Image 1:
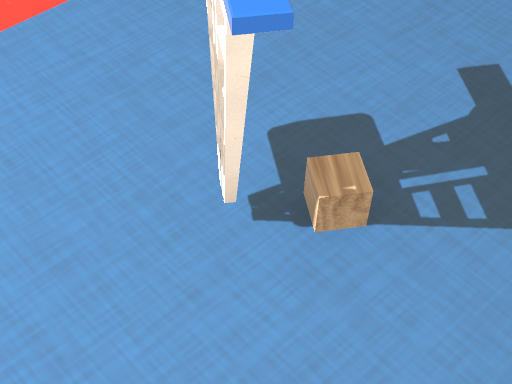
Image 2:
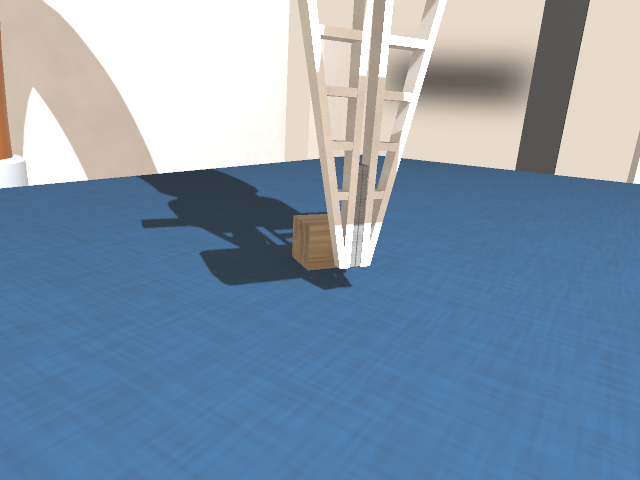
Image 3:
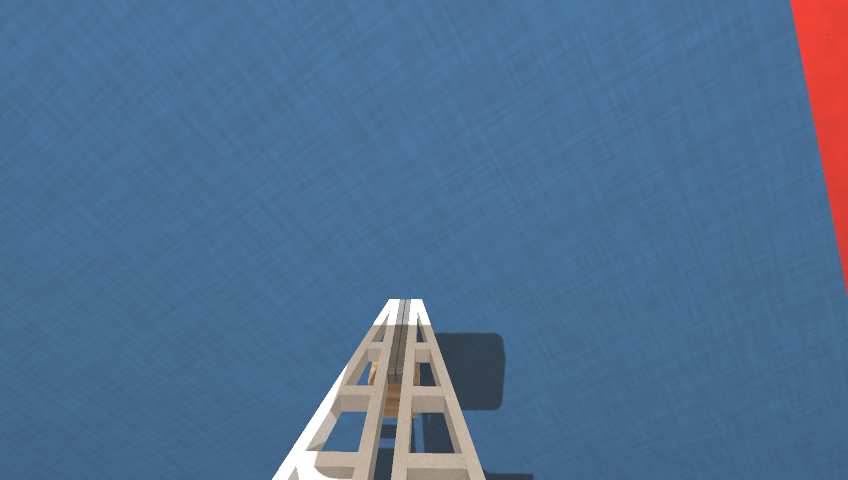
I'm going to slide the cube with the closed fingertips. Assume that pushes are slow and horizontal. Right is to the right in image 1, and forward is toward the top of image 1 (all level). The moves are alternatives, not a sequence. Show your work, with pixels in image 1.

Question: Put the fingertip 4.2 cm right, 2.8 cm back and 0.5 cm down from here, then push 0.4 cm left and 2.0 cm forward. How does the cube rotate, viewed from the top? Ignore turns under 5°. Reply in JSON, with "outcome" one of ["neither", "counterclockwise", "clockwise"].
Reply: Center of mass: (336, 192)
Path: (331, 252) to (320, 212)
Looking along the push, its line passes 0.9 cm left of the center of mass.
Pushing on the left turns it clockwise.
Answer: {"outcome": "clockwise"}

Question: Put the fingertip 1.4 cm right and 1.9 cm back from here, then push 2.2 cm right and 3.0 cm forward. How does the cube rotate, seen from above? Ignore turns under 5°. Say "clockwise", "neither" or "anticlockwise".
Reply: Center of mass: (336, 192)
Path: (262, 225) to (313, 169)
Looking along the push, its line passes 1.3 cm left of the center of mass.
Pushing on the left turns it clockwise.
Answer: clockwise

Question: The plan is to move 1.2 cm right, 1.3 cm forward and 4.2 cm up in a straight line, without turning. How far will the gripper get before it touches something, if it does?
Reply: Path of the gripper's tip: (227, 189) to (260, 93)
Height above the table: 1.4 cm to 5.6 cm
Nothing is in the way.
Answer: All the way
